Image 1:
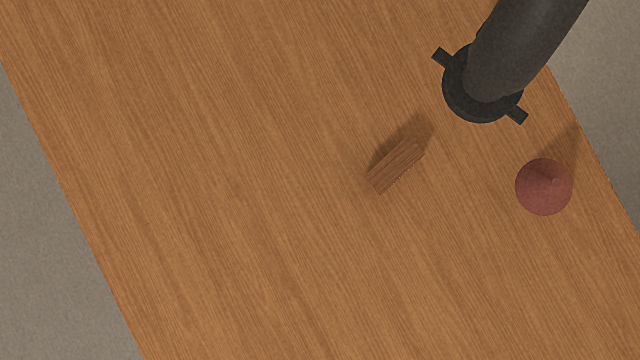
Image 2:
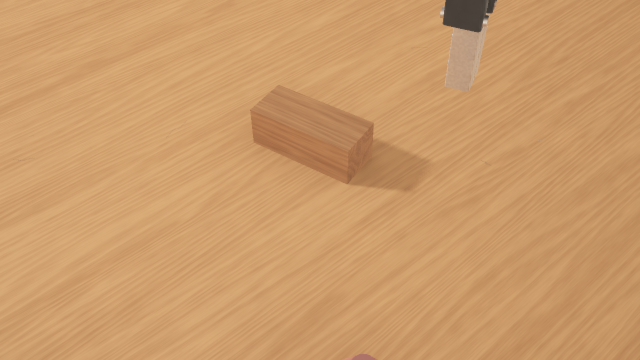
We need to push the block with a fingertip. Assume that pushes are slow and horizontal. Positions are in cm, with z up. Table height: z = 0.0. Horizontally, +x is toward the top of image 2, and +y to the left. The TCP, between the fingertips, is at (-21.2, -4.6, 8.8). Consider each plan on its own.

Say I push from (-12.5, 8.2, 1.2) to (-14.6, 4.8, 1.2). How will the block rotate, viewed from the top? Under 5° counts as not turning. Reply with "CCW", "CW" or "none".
none

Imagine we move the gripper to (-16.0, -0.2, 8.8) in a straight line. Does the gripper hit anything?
No.

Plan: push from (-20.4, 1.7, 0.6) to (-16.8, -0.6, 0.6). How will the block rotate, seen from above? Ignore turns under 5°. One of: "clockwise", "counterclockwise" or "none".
counterclockwise
